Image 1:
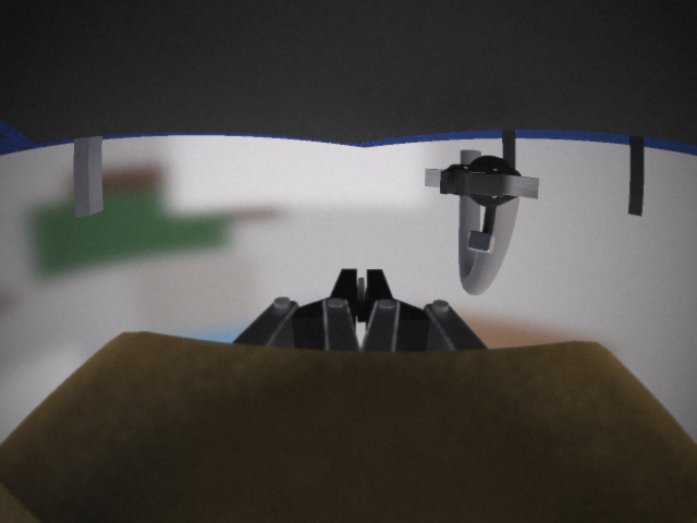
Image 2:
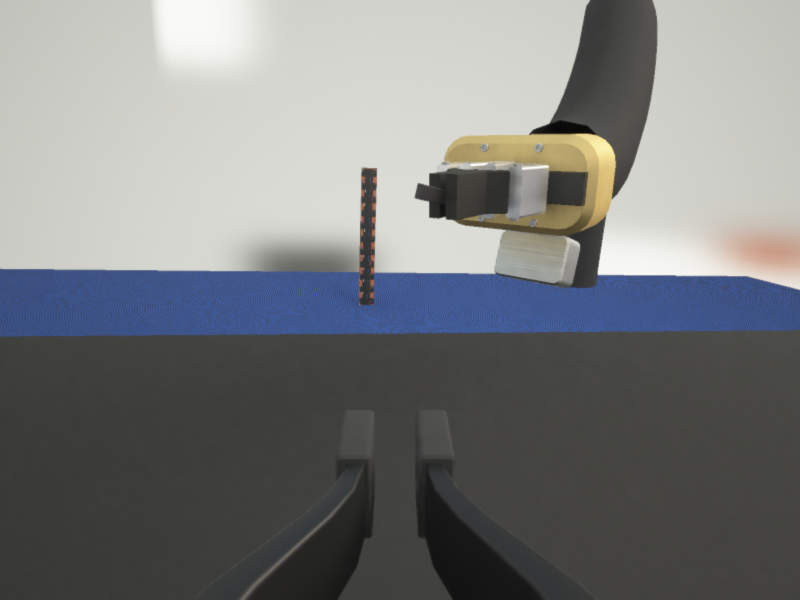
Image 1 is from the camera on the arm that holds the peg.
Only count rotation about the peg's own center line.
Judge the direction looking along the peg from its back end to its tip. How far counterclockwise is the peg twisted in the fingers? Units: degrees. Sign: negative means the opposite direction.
7
